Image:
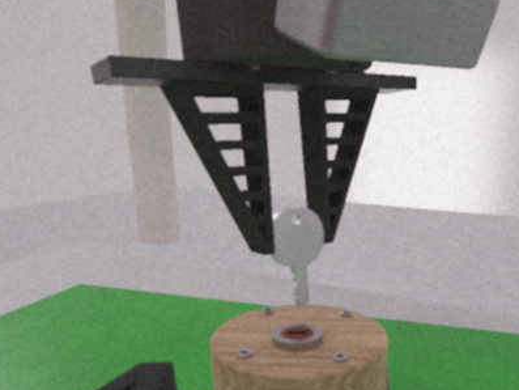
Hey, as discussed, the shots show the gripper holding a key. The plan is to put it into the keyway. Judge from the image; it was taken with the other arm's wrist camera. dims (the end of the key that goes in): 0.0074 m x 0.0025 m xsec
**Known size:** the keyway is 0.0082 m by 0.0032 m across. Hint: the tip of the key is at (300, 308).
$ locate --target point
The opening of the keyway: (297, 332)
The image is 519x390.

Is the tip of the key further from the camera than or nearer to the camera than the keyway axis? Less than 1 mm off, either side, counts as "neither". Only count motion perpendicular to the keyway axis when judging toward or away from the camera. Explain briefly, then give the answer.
Lower end at (300, 308), keyway at (297, 332)
Gap along the axis ≈ 3.1 mm
Pushed straight in, it lands at (300, 315)
Its miss has a component of 17.6 px further from the camera
Scale that way ≈ 0.92 px/mm
Offset = 17.6 / 0.92 = 19.1 mm
=> further
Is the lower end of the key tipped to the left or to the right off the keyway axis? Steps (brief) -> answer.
Lower end at (300, 308)
30 mm back along its center line: (295, 239)
If it were straight, that would be at (299, 240)
The difference has a component of 3.9 px to the left
At about 2.42 px/mm, that's 3.9 / 2.42 = 1.6 mm
Its rear end leans asin(1.6 / 30) = 3° that way, so its lower end points to the right
=> right
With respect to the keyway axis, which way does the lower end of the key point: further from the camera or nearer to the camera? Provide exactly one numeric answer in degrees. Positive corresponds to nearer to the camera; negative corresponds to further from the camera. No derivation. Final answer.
3
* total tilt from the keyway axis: 5°
